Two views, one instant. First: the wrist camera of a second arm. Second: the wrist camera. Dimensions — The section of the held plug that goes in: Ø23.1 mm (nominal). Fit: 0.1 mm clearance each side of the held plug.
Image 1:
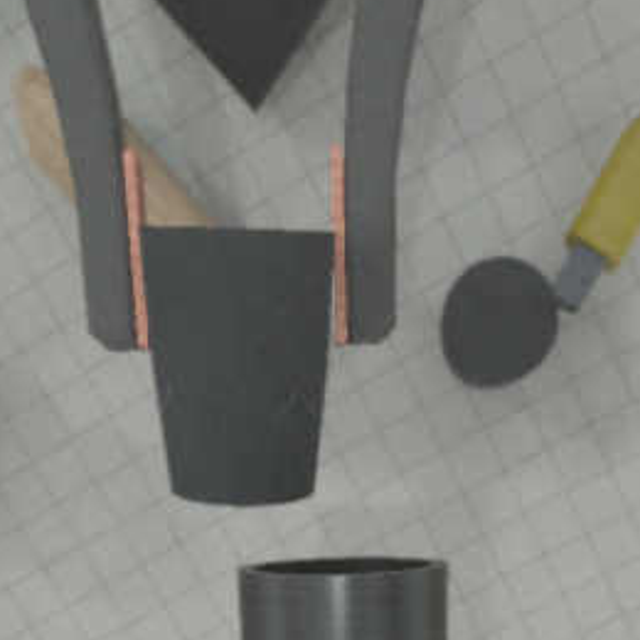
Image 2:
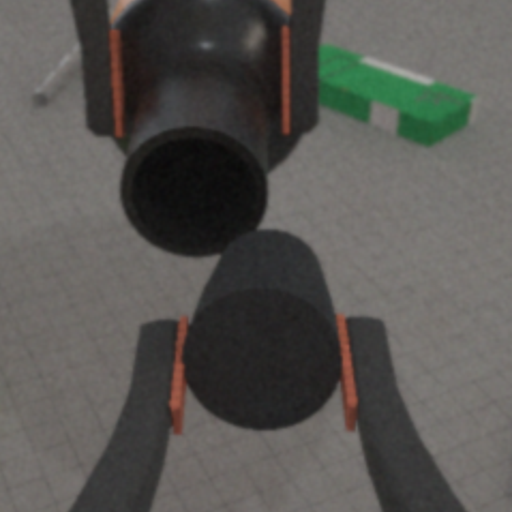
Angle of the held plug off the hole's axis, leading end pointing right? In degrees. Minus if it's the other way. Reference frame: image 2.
+4

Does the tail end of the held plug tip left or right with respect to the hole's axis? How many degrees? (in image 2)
Left, 4°
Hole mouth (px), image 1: (342, 565)
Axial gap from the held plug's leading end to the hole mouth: 10 mm

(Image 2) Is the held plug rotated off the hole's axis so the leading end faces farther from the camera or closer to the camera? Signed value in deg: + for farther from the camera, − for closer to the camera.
+11

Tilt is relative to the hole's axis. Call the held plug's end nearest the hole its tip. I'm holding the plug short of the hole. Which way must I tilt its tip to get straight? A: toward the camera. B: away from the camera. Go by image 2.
A
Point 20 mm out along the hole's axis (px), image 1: (338, 402)
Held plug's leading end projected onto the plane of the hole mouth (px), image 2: (268, 251)
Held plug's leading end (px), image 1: (243, 489)
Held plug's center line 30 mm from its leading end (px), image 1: (238, 246)
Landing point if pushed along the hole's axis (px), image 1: (247, 560)
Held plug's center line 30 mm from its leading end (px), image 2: (262, 356)

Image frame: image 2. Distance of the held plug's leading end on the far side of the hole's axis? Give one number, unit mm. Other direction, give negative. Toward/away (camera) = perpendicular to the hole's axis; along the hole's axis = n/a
+12

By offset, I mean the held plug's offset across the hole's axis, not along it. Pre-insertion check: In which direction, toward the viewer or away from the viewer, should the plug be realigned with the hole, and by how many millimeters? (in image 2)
Toward the viewer, 12 mm
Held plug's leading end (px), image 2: (269, 279)

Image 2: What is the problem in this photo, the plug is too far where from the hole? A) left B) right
B

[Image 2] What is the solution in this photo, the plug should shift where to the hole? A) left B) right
A
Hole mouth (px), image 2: (194, 195)
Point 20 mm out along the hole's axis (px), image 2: (187, 253)

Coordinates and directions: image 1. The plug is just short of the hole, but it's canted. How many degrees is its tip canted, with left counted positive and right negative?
+2°

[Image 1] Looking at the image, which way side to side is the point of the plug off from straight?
Left
